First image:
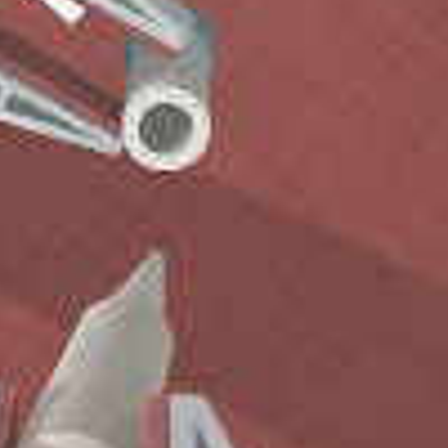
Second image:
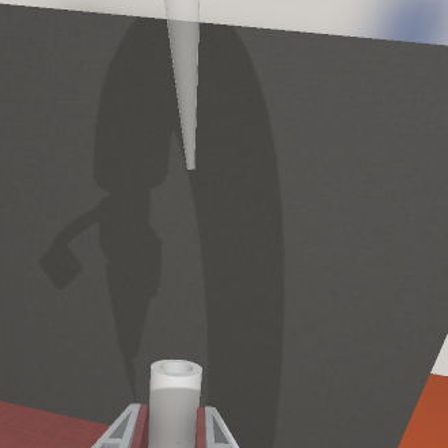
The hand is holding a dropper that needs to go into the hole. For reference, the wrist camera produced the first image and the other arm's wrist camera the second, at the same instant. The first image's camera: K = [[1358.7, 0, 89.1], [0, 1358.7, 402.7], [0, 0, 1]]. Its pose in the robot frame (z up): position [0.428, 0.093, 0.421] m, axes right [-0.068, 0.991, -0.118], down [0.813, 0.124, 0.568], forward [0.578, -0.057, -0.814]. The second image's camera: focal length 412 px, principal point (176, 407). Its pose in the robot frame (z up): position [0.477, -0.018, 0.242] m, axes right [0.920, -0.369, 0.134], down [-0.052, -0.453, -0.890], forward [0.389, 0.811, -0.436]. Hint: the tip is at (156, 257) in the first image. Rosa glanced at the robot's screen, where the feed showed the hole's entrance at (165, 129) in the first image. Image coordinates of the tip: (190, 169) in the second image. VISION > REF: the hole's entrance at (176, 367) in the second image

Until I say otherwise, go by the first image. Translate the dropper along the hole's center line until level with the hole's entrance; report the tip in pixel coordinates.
(162, 130)
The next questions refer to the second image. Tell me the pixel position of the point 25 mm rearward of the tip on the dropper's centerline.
(183, 32)
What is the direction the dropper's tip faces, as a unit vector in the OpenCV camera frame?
[0.08, 0.83, 0.55]
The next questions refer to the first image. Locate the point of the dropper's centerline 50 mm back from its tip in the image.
(112, 372)
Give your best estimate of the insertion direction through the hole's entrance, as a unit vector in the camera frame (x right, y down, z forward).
[0.06, -0.52, 0.85]
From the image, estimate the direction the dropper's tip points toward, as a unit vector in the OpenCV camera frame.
[0.14, -0.35, 0.93]
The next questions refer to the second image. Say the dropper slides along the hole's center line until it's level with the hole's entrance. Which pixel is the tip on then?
(178, 368)
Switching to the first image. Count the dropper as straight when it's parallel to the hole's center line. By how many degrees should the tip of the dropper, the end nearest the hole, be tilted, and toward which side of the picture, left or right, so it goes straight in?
5° to the left
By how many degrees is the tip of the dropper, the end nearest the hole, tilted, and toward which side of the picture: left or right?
5° to the right
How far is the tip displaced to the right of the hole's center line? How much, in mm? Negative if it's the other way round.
-0.5
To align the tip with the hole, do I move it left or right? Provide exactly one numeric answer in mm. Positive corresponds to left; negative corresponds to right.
-0.5
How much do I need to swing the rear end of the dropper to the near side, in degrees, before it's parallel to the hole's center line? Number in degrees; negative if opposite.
-11
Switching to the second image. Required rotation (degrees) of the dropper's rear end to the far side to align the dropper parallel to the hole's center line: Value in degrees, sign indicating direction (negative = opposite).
9
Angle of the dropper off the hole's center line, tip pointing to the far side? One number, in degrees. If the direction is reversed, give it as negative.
9
